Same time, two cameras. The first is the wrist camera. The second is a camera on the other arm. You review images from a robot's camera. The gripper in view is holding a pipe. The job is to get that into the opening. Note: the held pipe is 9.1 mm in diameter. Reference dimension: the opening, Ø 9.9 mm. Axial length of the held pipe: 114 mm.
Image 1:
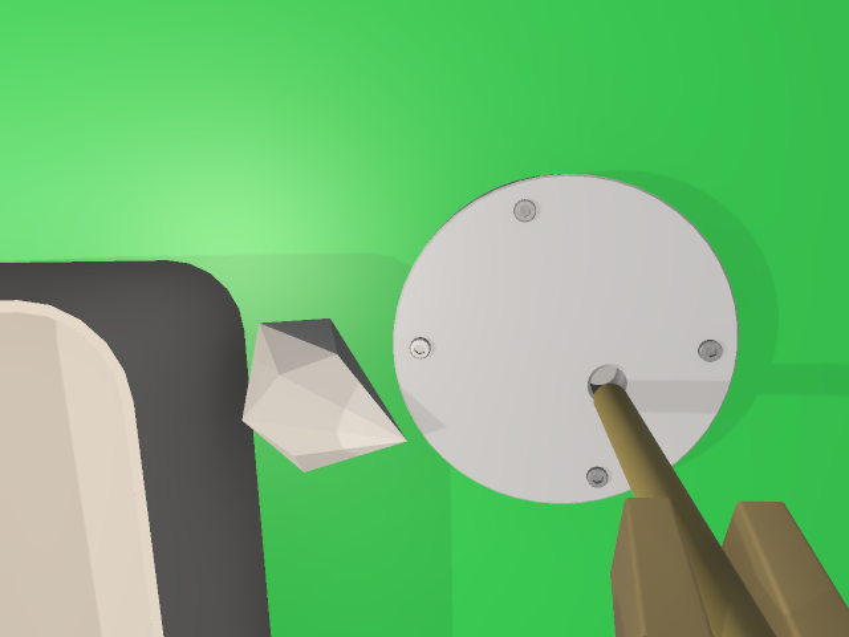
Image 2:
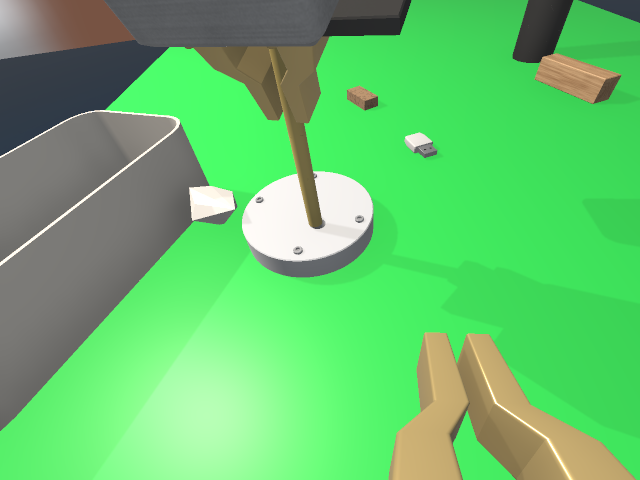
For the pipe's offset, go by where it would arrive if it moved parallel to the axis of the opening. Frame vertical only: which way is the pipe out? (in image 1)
Toward the bottom
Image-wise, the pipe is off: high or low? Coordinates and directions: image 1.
Low
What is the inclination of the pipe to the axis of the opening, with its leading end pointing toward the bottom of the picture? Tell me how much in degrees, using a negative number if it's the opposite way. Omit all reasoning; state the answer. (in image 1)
0
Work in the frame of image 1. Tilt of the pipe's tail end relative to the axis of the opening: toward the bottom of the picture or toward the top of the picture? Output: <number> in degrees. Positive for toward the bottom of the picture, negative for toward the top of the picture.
0
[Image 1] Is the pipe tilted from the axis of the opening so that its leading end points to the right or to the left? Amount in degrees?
Right, 2 degrees
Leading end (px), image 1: [610, 399]
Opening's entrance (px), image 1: [609, 384]
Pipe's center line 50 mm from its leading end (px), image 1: [654, 484]
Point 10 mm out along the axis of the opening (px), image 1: [617, 397]
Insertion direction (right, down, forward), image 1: [0.08, -0.21, 0.97]
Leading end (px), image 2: [315, 222]
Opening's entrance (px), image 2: [318, 222]
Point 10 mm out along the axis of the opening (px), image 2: [316, 211]
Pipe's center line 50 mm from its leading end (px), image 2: [301, 154]
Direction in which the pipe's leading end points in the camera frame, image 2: [0.14, 0.68, 0.72]
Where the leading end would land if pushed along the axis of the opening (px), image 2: [316, 225]
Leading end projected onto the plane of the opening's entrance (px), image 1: [608, 395]
